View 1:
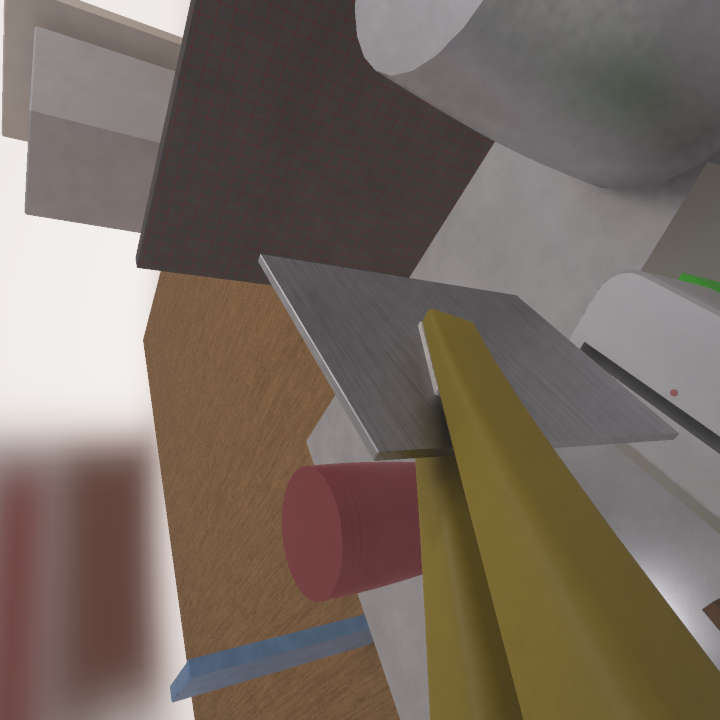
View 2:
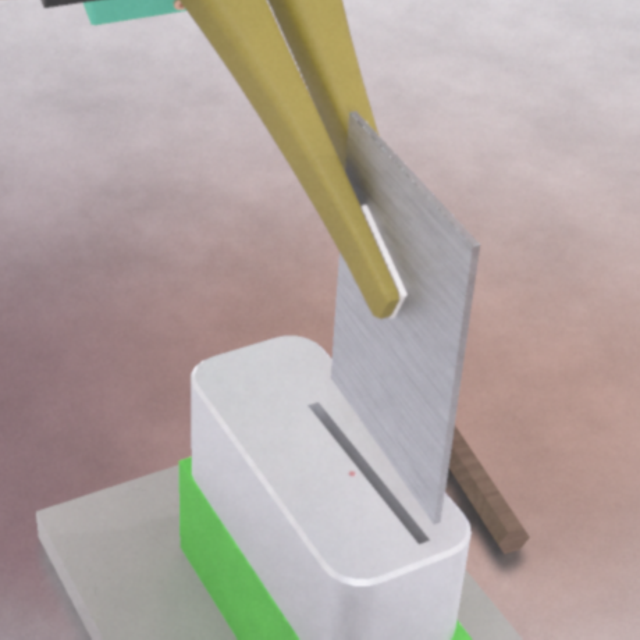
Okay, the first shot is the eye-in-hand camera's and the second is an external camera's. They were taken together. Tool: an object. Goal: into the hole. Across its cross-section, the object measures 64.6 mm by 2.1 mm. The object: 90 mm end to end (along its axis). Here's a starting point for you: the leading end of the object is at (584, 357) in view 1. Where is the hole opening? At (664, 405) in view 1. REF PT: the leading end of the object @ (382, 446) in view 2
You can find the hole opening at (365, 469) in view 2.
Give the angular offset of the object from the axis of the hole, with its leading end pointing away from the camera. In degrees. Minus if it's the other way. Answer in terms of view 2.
0
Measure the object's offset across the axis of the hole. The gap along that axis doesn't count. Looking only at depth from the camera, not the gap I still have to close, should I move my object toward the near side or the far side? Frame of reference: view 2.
Toward the far side.
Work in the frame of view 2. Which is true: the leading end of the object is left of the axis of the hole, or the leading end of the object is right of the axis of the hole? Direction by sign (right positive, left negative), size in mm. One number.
4.1
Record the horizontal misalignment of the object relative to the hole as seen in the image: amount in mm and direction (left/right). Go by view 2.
4.1 mm right
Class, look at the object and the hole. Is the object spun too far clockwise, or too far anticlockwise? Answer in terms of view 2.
clockwise
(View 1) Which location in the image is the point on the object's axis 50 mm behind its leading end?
(455, 347)
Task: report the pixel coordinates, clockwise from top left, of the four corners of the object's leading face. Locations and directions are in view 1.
(518, 296), (677, 431), (671, 437), (515, 301)
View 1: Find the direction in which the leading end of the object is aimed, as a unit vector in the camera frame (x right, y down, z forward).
[0.84, 0.05, 0.53]
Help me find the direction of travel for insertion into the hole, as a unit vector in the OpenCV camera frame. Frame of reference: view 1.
[0.84, 0.05, 0.53]
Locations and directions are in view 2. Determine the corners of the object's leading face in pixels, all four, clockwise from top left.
(331, 379), (337, 378), (439, 521), (432, 523)
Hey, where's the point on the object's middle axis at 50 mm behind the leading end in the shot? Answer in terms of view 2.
(397, 305)
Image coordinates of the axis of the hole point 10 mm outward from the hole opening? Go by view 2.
(368, 444)
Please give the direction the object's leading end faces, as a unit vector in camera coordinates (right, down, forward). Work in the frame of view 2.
[-0.03, 0.79, 0.61]
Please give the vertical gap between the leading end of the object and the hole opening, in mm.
24.8 mm
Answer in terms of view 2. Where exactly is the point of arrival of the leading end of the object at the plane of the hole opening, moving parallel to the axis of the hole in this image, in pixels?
(375, 508)
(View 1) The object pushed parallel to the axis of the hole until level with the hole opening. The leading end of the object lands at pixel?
(632, 360)
